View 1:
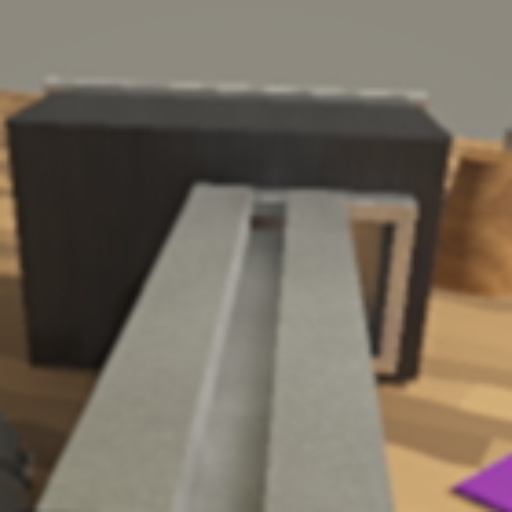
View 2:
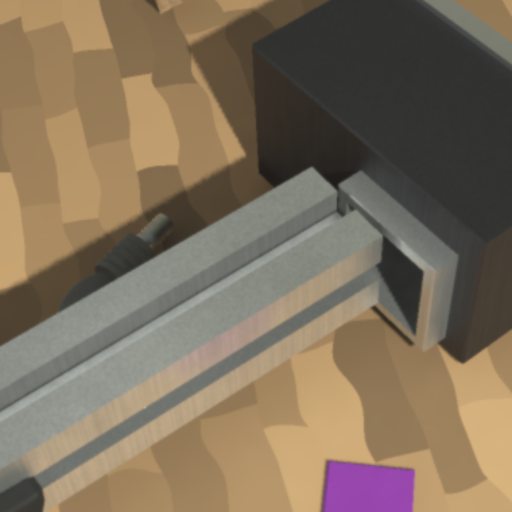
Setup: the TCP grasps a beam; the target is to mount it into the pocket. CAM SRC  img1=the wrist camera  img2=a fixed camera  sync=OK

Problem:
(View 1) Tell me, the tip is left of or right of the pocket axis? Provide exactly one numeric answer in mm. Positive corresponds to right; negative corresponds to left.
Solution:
-11

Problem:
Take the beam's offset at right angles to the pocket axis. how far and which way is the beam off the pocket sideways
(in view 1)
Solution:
11 mm left

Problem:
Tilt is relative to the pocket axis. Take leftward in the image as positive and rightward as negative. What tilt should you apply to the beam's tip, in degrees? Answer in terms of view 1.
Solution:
2.1°

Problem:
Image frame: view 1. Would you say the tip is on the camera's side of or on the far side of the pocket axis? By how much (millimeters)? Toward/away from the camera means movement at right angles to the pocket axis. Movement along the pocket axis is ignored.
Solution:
8 mm to the camera's side
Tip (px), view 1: (266, 262)
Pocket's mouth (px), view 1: (318, 289)
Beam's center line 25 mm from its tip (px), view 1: (261, 300)
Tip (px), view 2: (345, 235)
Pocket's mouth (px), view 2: (381, 270)
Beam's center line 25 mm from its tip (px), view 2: (271, 280)
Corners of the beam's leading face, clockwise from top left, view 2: (311, 166), (382, 235), (377, 302), (312, 235)
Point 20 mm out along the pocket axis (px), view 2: (325, 307)
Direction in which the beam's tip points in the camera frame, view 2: [0.83, -0.49, 0.28]
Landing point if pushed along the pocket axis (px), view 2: (354, 229)
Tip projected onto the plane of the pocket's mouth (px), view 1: (266, 257)

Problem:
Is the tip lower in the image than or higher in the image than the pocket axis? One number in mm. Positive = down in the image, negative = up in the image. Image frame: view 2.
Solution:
-13

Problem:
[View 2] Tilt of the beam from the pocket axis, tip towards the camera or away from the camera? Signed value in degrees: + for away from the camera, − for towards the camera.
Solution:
-1.2

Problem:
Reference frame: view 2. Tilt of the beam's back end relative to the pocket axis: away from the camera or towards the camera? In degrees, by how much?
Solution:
1.2° away
